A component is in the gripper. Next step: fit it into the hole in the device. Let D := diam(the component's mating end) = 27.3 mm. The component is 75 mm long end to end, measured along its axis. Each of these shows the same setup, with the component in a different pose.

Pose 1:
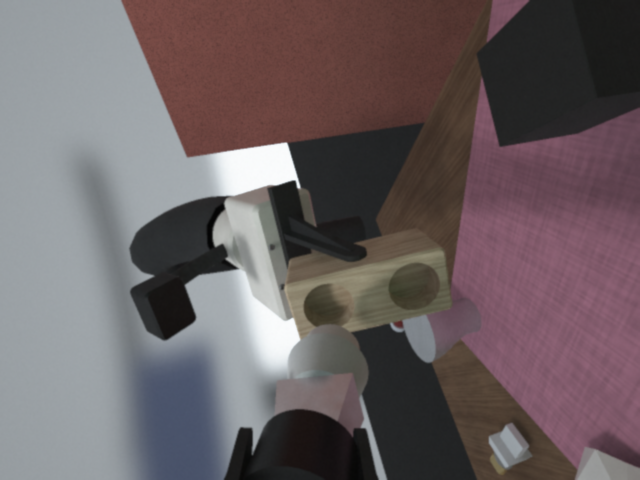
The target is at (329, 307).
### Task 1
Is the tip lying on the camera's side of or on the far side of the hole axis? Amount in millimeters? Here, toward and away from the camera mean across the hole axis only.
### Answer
7.7 mm to the far side
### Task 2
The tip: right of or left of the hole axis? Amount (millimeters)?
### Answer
0.7 mm left
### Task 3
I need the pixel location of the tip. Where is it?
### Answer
(331, 348)
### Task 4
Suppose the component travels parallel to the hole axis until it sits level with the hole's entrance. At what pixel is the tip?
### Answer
(328, 319)
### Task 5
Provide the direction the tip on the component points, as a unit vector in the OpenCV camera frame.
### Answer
[0.17, -0.27, 0.95]

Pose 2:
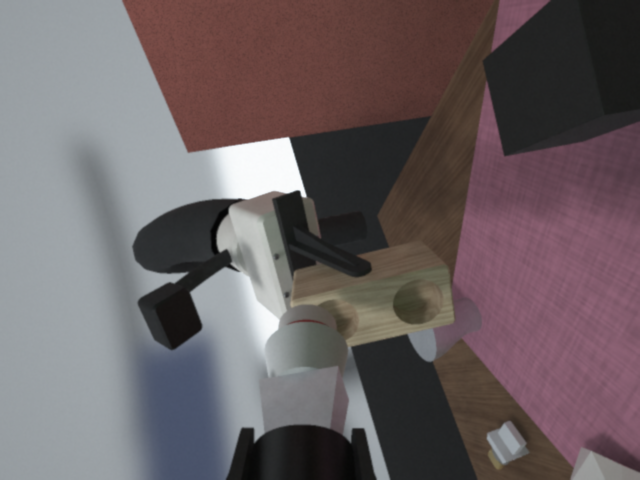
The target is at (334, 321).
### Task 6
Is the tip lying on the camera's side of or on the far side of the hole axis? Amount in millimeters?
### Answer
16.4 mm to the camera's side
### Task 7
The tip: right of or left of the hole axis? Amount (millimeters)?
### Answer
13.9 mm left
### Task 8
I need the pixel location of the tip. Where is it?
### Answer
(307, 325)
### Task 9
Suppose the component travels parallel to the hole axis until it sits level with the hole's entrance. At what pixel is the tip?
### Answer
(307, 297)
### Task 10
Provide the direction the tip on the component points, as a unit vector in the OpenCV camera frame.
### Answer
[-0.01, -0.50, 0.86]

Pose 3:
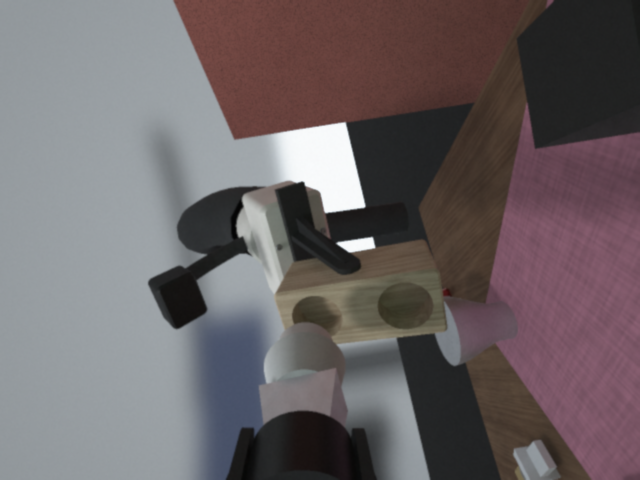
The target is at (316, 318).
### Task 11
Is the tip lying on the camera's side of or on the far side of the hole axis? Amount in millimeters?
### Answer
0.5 mm to the camera's side
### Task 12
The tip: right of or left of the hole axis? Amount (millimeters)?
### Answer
1.9 mm left
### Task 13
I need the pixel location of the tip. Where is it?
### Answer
(305, 345)
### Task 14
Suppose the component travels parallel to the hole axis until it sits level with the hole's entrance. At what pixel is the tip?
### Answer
(313, 316)
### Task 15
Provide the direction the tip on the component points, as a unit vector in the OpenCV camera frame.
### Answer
[-0.03, -0.28, 0.96]

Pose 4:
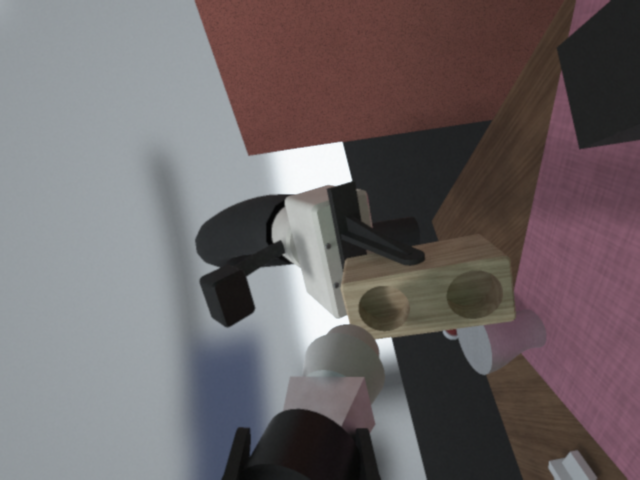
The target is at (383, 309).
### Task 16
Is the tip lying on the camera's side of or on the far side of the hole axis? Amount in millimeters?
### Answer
3.5 mm to the far side
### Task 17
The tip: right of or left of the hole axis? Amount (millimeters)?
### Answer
16.8 mm left
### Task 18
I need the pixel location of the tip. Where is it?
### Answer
(351, 348)
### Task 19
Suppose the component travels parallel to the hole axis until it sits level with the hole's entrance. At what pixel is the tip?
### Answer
(353, 314)
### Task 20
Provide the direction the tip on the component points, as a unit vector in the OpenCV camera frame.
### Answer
[0.31, -0.28, 0.91]

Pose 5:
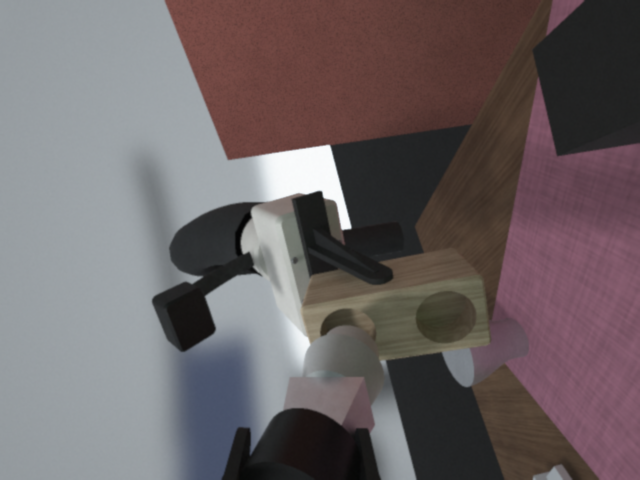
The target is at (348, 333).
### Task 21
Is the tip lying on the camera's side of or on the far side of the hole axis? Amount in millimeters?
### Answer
2.1 mm to the far side
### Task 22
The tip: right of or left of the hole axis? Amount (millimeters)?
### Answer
1.5 mm right
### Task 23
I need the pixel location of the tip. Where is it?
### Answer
(350, 349)
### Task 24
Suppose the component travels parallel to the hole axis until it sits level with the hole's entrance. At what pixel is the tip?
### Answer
(350, 337)
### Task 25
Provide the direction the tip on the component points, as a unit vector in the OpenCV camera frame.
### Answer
[0.31, -0.26, 0.91]

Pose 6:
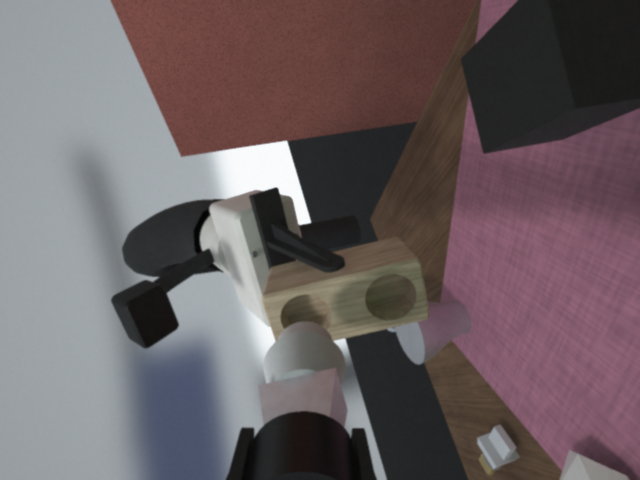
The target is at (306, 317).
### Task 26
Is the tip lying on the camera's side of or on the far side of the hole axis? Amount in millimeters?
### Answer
0.1 mm to the far side
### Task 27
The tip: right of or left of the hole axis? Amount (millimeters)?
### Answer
0.1 mm left
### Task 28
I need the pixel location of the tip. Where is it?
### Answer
(305, 344)
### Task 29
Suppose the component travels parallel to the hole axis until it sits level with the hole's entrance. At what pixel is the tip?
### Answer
(305, 317)
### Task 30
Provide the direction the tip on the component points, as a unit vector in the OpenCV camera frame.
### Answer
[-0.03, -0.30, 0.95]

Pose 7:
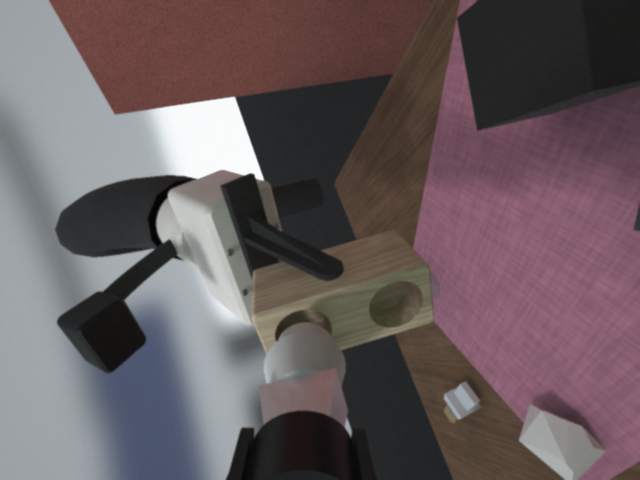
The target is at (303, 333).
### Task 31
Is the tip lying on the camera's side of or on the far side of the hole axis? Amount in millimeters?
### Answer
3.5 mm to the far side
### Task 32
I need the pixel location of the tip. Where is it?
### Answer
(305, 345)
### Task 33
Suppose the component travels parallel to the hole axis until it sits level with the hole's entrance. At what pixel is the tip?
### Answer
(304, 338)
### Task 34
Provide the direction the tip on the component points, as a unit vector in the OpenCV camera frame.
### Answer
[-0.03, -0.28, 0.96]

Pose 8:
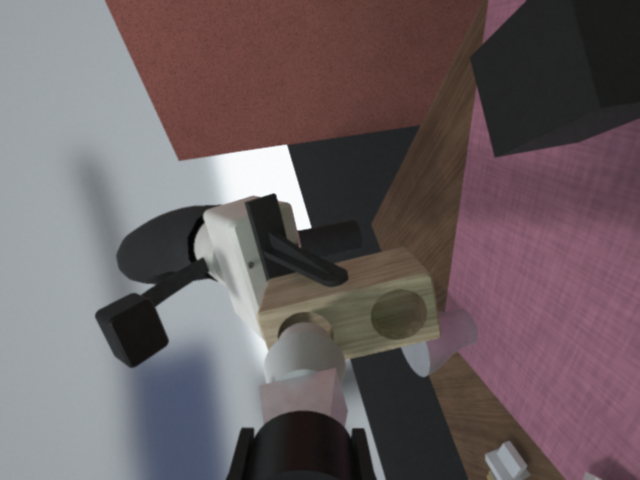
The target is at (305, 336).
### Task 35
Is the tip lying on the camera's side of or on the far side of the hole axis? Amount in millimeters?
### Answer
0.0 mm
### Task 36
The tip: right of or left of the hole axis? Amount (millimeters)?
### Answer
0.0 mm
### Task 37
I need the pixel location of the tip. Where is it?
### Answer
(305, 345)
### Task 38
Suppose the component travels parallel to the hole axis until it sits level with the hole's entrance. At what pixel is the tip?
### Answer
(305, 336)
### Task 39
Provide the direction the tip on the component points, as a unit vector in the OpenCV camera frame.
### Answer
[-0.03, -0.28, 0.96]
